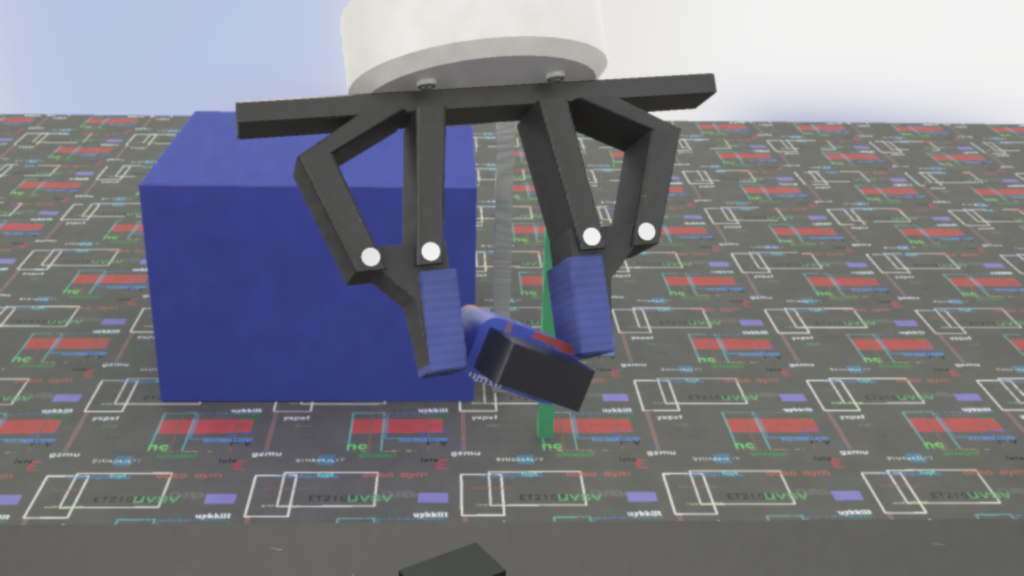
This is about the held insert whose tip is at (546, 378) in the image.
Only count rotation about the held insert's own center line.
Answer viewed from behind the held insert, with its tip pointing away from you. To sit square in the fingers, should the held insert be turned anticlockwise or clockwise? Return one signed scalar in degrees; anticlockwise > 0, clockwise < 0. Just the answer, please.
-26
